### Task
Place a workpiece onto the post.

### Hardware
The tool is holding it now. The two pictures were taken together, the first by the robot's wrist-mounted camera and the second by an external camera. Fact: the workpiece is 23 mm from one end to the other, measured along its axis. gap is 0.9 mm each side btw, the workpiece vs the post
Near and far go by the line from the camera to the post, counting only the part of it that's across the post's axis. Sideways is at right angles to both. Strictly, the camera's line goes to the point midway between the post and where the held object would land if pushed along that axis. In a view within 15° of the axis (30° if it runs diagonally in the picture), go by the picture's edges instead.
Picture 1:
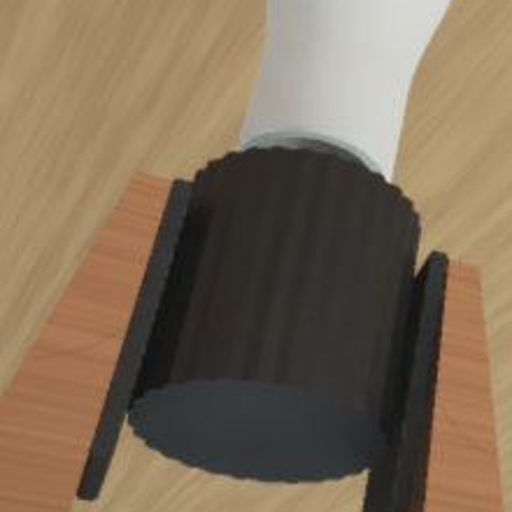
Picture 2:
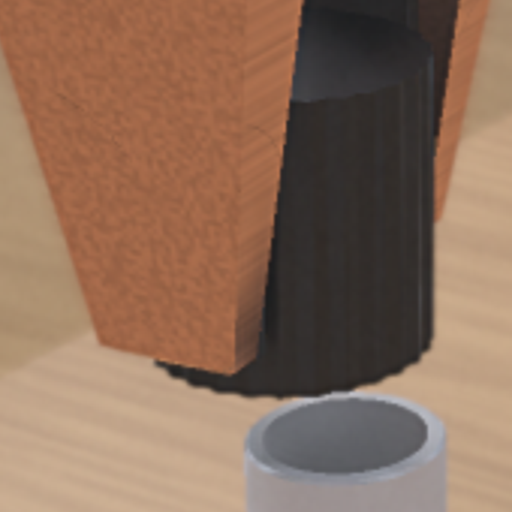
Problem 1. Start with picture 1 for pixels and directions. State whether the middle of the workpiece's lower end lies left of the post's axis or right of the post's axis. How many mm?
right, 0.3 mm

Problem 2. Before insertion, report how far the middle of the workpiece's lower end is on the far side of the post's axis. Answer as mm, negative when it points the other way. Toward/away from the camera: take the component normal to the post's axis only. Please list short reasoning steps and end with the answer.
Picture 1: leading end at (307, 214), post at (312, 175)
Picture 2: leading end at (292, 338), post at (345, 435)
Let g be the gap along the axis, d the offset away from picture 1's camera, and s the offset to the right in picture 1
s ≈ 0.3 mm
In picture 1 it looks 3.7 mm out along the axis: 0.82 g + 0.57 d = 3.7
In picture 2 it looks -3.7 mm across the axis (right is positive): 0.91 d + 0.41 s = -3.7
Solving: g = 7.4 mm, d = -4.2 mm
Final answer: -4.2

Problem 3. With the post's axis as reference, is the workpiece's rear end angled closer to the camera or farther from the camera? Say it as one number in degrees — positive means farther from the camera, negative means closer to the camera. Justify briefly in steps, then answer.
If it were straight, the workpiece would be seen about 57° from end-on
It's seen about 57° from end-on
Its rear end leans 57 - 57 = 0°
Final answer: 0
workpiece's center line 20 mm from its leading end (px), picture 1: (267, 403)
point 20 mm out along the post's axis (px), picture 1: (271, 348)
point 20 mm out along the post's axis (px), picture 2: (339, 195)
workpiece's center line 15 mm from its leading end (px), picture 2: (288, 154)
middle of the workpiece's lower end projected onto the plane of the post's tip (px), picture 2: (295, 425)
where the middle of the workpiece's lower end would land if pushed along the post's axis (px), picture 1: (321, 152)
